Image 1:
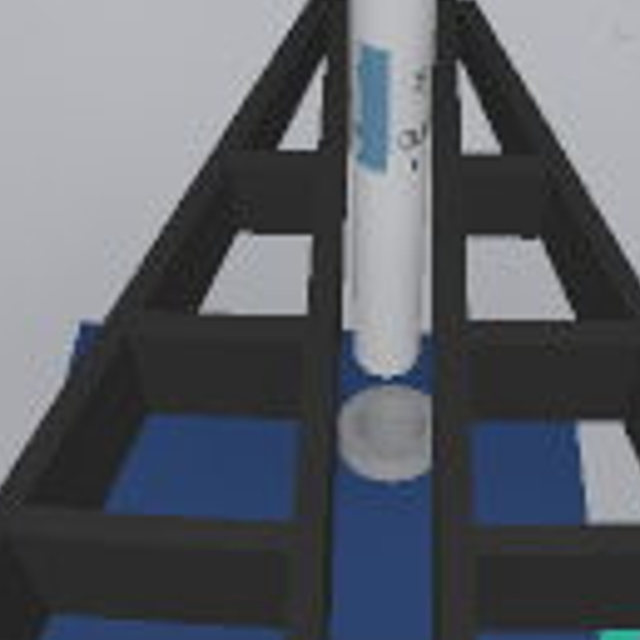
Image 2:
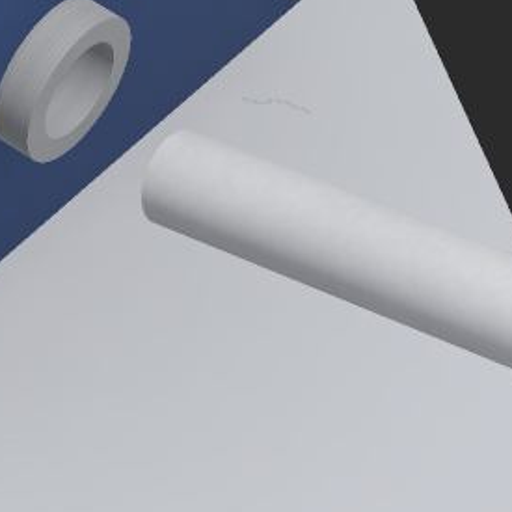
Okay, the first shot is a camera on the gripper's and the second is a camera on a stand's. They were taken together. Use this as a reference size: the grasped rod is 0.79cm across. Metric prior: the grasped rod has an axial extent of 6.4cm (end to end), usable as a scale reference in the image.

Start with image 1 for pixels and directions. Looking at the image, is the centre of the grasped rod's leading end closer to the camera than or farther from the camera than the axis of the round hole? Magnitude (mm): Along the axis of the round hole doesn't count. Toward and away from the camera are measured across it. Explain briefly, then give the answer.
Image 1: tip at [386, 349], round hole at [391, 423]
Image 2: tip at [172, 176], round hole at [79, 90]
Let g be the gap along the axis, d the offset away from image 1's camera, and s the offset to the right in image 1
s ≈ -0.7 mm
In image 1 it looks 9.1 mm out along the axis: 0.68 g + 0.73 d = 9.1
In image 2 it looks 9.9 mm out along the axis: 0.92 g + 0.29 d - 0.25 s = 9.9
Solving: g = 9.4 mm, d = 3.7 mm
So: 3.7 mm farther
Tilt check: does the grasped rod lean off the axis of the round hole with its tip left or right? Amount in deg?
0°
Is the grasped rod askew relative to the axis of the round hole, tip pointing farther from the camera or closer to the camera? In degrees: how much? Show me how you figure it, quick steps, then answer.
If it were straight, the grasped rod would be seen about 46° from end-on
It's seen about 32° from end-on
Its rear end leans 46 - 32 = 14° closer to the camera, so its tip points farther from the camera
So: 14° farther
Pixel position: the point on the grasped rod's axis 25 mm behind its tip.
[388, 227]
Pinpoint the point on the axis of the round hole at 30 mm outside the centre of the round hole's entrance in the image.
[393, 239]
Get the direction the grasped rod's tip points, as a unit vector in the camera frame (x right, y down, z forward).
[-0.01, 0.73, 0.69]
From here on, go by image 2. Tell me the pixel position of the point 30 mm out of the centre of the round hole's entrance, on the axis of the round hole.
[390, 282]
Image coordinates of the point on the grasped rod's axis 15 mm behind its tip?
[328, 238]
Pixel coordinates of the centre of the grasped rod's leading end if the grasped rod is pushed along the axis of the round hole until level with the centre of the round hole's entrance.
[80, 119]
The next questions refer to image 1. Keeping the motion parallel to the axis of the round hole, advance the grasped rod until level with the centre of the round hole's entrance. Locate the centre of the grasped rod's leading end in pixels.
[386, 401]
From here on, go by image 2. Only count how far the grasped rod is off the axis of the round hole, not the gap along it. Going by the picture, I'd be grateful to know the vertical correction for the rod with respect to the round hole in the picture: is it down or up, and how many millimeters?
Up, 1.9 mm
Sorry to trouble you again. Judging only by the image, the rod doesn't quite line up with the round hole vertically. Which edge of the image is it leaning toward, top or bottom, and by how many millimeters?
Bottom, 1.9 mm
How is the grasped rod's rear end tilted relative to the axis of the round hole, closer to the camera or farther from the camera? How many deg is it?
11° closer
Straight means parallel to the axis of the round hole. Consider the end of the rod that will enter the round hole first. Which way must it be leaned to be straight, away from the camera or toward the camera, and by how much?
Toward the camera, 11°
